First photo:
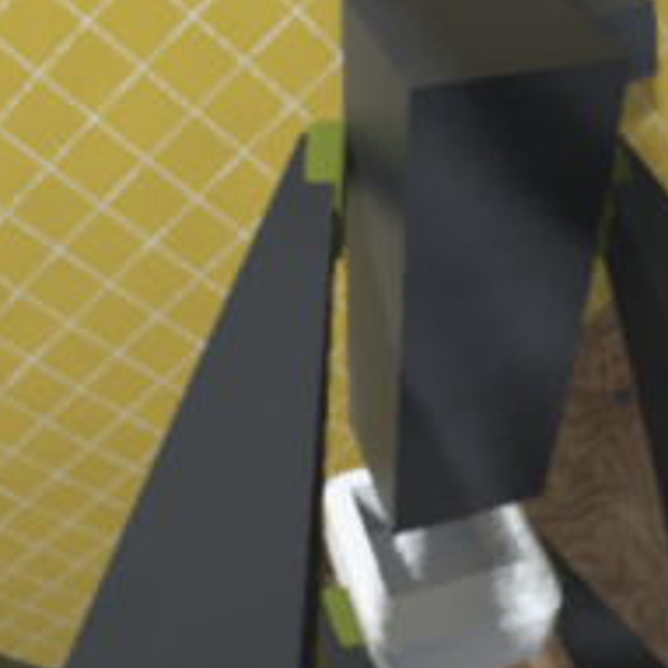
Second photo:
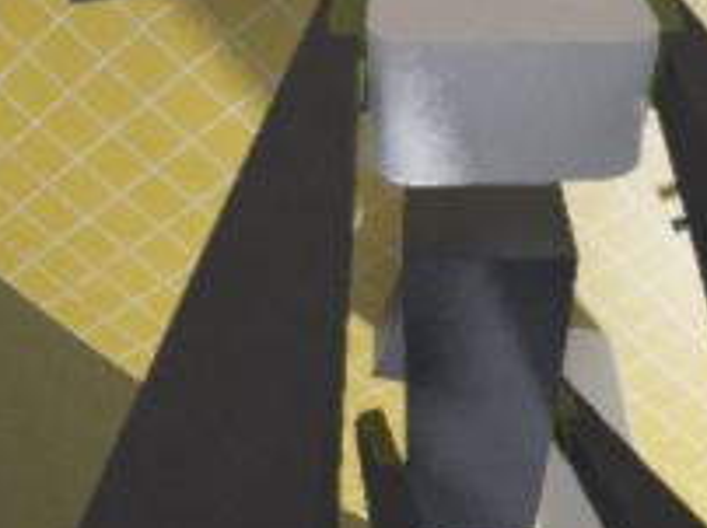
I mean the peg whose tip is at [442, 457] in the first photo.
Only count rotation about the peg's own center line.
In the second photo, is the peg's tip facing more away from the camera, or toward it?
Toward
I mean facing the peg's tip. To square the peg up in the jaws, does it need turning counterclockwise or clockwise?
Counterclockwise
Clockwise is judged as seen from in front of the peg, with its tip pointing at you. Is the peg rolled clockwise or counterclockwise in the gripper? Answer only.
Clockwise
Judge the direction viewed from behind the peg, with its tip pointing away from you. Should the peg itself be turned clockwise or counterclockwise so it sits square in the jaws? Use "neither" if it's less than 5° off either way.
Clockwise
